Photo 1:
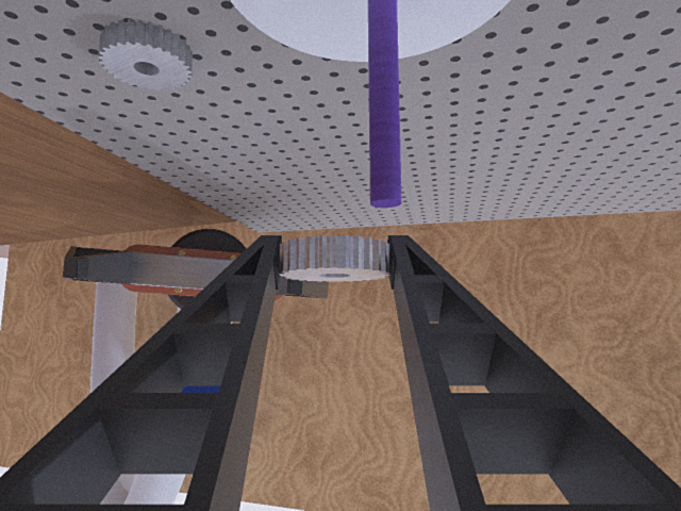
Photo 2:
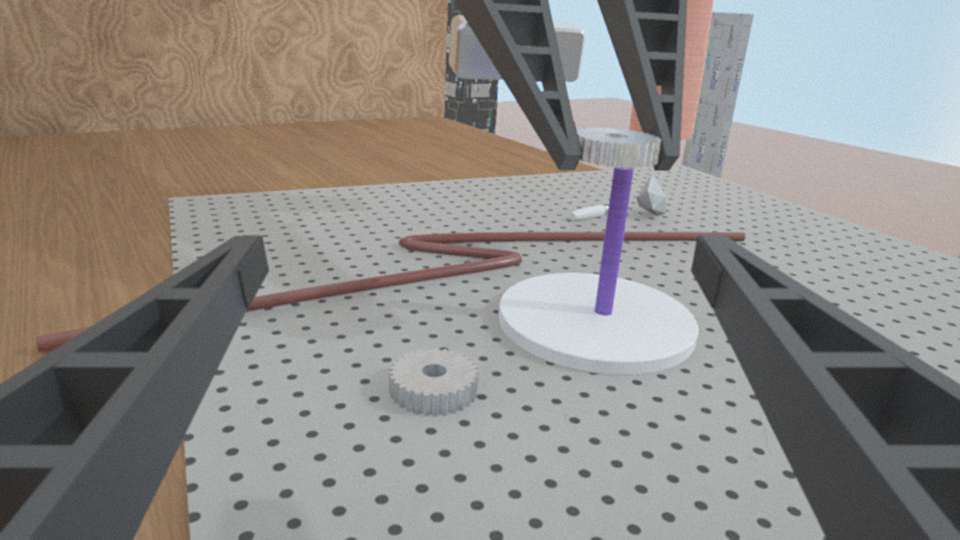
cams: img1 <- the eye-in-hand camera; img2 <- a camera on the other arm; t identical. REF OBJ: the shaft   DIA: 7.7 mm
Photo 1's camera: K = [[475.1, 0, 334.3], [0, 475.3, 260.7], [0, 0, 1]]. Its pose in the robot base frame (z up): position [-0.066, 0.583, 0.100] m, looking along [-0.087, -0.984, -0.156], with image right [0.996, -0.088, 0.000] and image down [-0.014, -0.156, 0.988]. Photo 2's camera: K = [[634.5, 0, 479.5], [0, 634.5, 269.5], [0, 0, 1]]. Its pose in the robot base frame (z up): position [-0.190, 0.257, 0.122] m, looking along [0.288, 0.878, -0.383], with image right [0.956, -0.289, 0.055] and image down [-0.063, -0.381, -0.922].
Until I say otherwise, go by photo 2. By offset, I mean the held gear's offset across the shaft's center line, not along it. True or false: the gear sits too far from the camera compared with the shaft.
False

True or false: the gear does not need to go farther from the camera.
False

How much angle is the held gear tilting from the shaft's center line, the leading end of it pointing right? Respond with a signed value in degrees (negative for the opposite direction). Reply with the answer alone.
0

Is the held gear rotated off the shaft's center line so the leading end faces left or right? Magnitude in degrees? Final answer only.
0°

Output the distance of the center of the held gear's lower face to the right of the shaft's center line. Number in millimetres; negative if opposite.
-4

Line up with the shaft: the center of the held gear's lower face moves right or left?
Right

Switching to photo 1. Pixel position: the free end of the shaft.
(385, 203)

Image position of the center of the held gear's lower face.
(334, 246)

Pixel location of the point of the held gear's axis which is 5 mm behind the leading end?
(334, 264)

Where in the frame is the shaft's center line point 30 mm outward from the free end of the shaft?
(388, 328)

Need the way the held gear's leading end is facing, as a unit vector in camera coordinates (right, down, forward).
[0.00, -0.99, 0.16]

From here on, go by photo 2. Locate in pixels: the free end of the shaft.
(623, 167)

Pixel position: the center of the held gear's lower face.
(613, 158)

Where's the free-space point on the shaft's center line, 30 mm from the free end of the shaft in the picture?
(635, 87)

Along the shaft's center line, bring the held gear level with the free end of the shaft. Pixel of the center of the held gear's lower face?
(610, 178)

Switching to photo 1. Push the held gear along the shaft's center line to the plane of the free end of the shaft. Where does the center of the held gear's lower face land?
(334, 220)

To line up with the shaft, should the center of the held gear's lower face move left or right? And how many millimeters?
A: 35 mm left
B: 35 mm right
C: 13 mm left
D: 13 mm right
D

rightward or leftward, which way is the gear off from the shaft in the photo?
leftward
